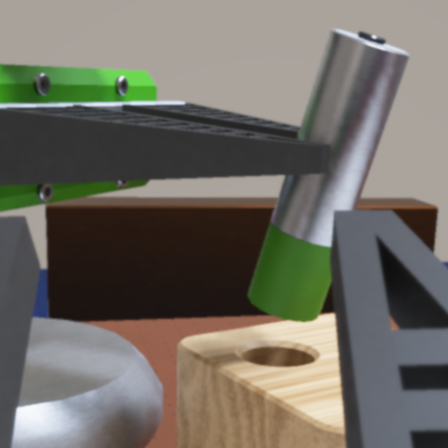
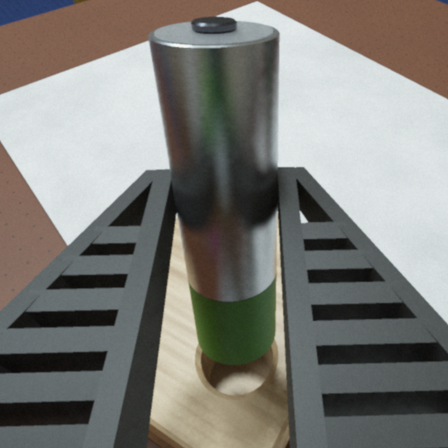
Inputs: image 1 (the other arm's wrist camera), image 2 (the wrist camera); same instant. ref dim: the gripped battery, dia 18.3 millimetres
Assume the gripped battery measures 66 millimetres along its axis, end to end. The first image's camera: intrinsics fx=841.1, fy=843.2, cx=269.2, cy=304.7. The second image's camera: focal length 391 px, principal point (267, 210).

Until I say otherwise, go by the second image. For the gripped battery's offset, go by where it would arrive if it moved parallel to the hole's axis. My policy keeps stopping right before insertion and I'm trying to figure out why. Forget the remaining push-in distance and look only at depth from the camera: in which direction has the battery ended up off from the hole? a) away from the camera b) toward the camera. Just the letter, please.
a
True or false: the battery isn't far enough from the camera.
False
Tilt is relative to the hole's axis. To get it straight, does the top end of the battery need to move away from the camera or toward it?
Toward
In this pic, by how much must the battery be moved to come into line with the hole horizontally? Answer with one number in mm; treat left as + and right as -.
+1 mm
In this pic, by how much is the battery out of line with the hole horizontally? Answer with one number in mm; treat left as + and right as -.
-1 mm
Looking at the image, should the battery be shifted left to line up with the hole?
Yes
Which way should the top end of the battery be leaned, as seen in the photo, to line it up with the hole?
Left
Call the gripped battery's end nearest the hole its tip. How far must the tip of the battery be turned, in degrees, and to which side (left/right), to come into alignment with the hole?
2.9 degrees, right
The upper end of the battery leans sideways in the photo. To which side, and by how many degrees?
Right, 2.9°
